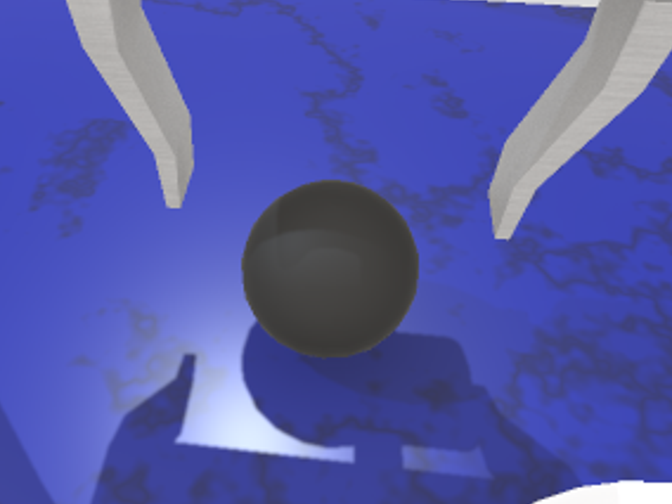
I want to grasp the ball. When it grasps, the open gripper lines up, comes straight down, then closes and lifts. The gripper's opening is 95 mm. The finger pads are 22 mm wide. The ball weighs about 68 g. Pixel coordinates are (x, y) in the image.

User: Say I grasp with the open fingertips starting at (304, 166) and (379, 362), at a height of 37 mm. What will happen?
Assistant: It's held firmly, and lifts cleanly.
